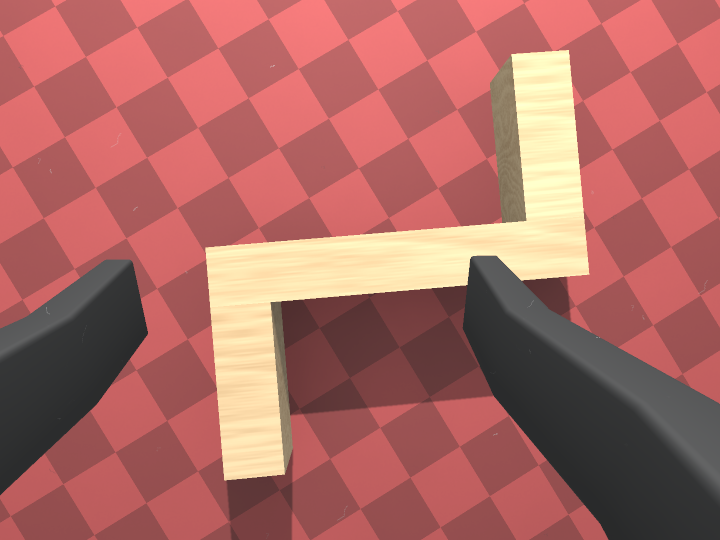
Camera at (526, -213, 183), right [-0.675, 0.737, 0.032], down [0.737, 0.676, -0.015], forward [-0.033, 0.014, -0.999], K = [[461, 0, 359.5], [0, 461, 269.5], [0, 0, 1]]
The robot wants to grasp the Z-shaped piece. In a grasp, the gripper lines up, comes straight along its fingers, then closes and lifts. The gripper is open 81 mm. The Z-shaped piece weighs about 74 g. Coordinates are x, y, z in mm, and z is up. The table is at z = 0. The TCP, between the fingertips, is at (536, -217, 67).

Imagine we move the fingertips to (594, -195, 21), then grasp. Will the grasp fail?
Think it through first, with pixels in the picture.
Open fingertips: (133, 458) and (368, 453)
Their height above the table: 21 mm
Way in: clear.
The fingers overlap it by 6 mm from their tips.
Width at the pads: 20 mm
Once gripped, the pads press on it head-on.
Weight: about 74 g
Center of mass: (395, 262)
The pads can hold that.
Answer: No
